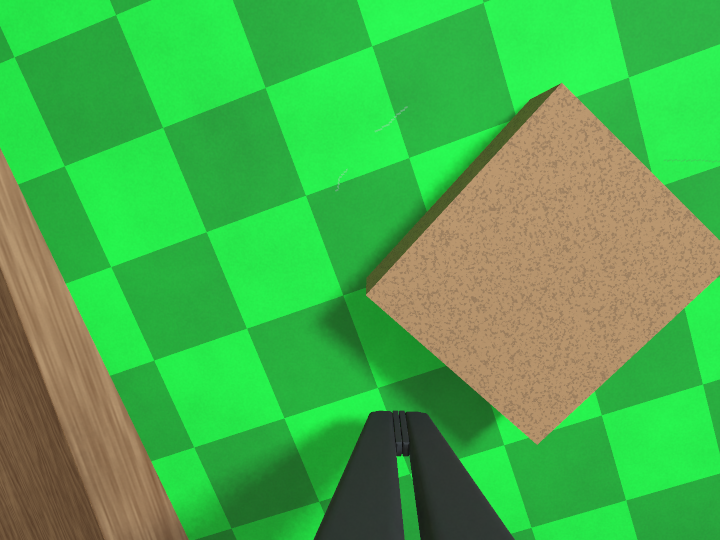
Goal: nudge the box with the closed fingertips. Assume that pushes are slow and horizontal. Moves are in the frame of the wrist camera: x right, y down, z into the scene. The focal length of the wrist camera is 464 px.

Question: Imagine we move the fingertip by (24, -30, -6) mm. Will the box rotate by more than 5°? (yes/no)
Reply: no

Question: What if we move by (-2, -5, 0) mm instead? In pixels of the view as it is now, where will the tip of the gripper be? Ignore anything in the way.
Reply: (392, 400)
